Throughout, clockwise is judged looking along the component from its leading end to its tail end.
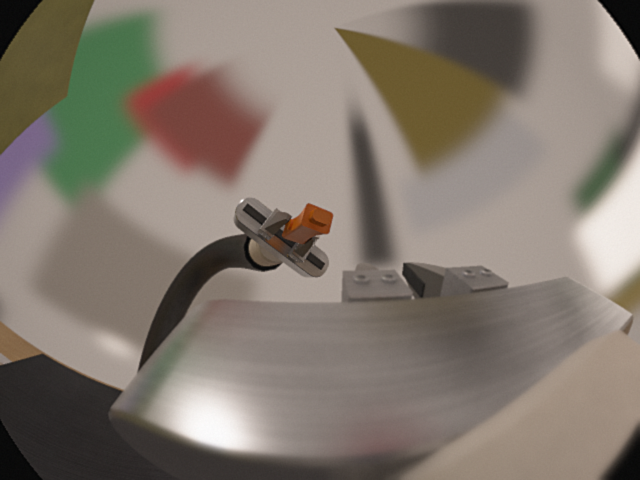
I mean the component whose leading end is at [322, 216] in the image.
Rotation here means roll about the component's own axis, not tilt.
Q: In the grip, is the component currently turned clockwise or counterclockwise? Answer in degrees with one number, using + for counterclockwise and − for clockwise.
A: 19
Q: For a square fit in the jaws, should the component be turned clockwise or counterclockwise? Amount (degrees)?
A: 19 degrees clockwise
